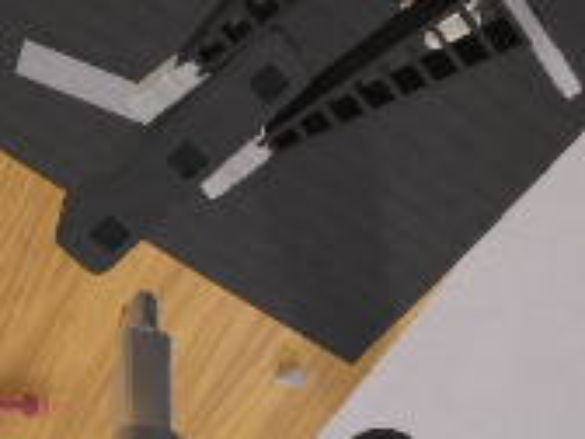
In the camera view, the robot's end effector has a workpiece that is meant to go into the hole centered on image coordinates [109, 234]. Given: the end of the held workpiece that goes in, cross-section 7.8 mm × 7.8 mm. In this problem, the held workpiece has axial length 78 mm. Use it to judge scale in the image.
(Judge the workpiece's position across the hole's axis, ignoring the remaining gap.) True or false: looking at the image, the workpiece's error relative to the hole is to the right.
True
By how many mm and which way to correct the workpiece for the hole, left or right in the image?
8.4 mm left
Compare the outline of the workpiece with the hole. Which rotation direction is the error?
Counterclockwise
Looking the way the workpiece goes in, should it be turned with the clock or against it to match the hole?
With it
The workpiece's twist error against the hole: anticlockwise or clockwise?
The twist error is anticlockwise.
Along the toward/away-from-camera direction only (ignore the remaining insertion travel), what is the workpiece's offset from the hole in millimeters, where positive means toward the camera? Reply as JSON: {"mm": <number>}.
{"mm": 9.1}
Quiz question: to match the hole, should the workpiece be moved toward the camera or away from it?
Away from it
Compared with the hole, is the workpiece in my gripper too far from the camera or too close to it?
It's too close to the camera.
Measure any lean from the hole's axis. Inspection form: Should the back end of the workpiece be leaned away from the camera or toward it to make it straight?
The back end should be leaned 2.1° away from the camera.
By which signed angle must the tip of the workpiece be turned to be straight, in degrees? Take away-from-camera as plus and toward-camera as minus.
-2.1°
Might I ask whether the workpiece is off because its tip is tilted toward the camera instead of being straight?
No
